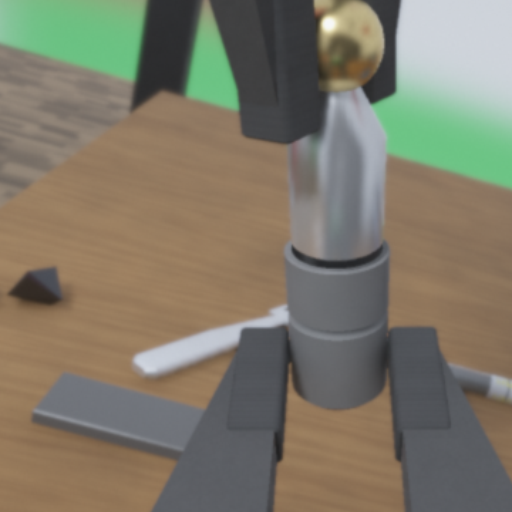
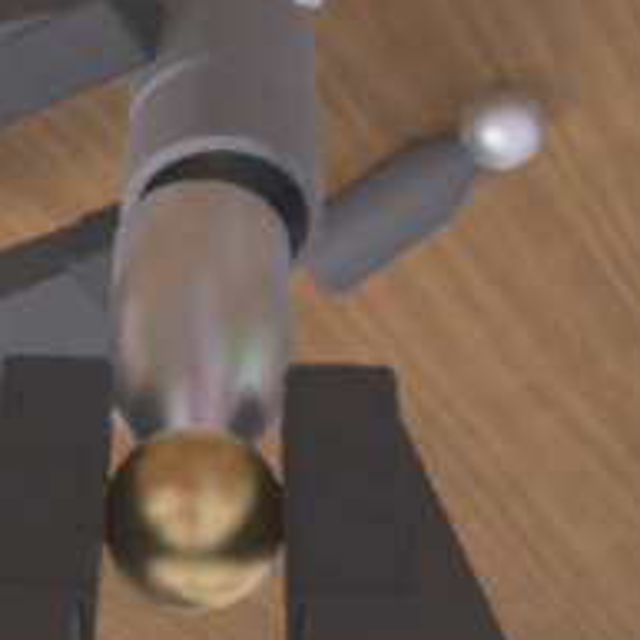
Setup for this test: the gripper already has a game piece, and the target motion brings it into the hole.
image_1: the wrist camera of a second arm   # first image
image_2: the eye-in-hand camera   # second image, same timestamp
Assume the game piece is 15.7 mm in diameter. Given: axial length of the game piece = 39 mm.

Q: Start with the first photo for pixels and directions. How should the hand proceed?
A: Shift the game piece 2.0 mm to the far side. Then slide it straight in.
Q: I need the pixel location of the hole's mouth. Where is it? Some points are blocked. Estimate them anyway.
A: (337, 246)
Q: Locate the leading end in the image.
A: (336, 240)
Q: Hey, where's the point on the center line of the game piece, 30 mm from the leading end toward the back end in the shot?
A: (336, 59)
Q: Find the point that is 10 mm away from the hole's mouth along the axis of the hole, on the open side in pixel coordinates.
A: (336, 193)
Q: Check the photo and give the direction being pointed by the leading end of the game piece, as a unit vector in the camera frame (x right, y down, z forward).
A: [0.00, 0.85, 0.52]
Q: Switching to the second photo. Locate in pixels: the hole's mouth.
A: (221, 220)
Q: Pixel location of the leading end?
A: (202, 245)
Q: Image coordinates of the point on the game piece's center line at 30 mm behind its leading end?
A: (194, 494)
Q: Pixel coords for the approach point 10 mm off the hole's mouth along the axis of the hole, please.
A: (220, 292)
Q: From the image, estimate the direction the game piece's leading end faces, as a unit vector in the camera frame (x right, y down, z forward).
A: [-0.01, -0.67, 0.74]
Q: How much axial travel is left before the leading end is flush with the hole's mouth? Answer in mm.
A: 2.2 mm
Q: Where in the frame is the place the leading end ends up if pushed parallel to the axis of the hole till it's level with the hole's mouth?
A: (203, 229)
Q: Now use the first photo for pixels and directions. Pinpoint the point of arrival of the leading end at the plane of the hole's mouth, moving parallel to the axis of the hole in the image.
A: (337, 252)
